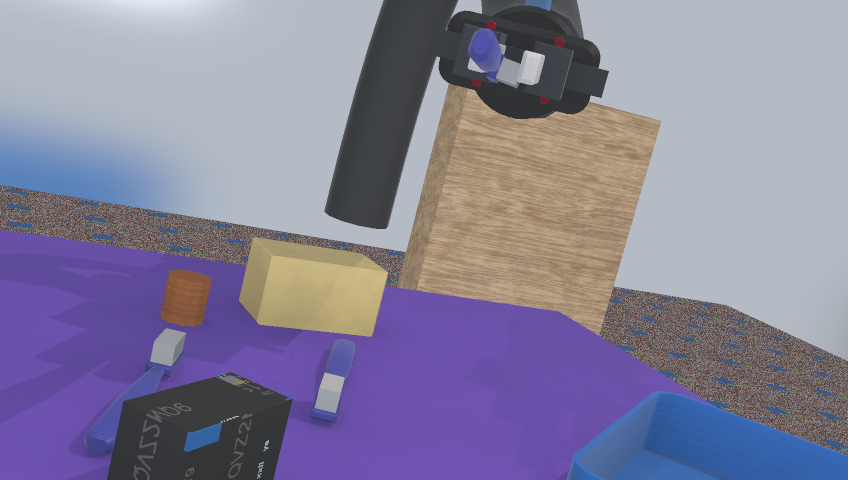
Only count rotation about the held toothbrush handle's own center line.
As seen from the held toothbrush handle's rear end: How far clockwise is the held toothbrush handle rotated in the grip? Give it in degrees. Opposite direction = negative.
-7

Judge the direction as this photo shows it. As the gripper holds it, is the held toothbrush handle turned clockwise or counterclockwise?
clockwise
